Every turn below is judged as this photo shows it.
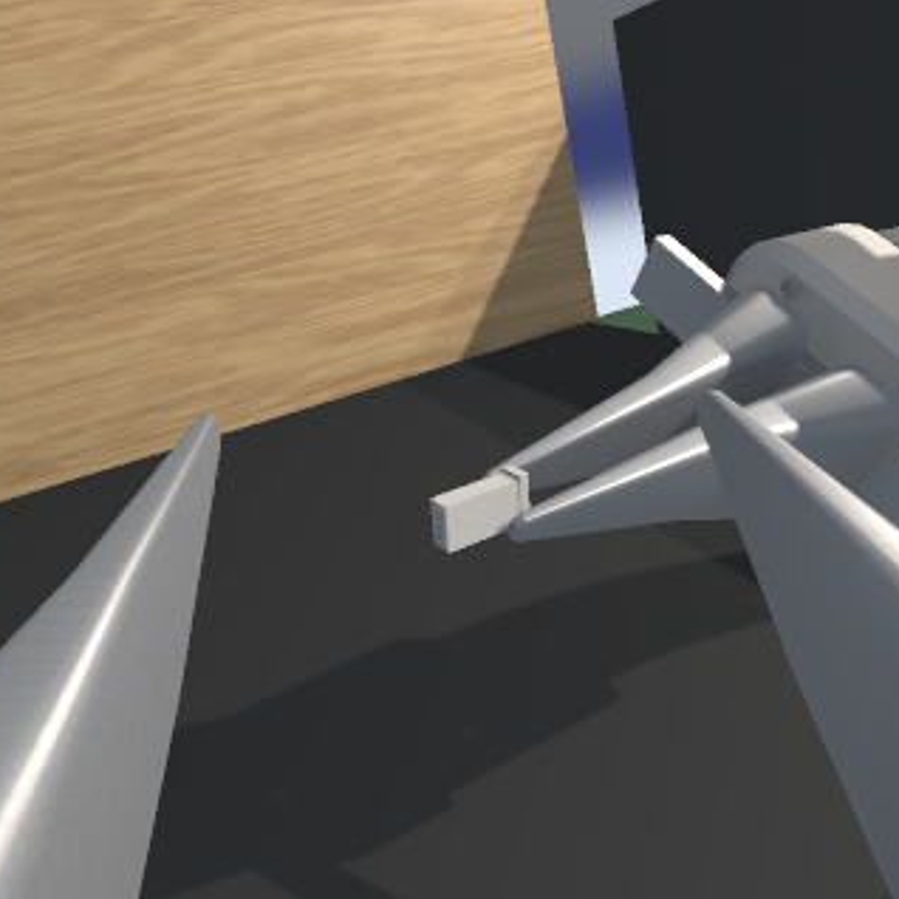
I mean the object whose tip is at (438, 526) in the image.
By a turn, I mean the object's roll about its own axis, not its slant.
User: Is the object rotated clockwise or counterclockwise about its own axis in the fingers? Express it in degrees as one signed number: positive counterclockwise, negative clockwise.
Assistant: 28

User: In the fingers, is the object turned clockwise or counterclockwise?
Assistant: counterclockwise
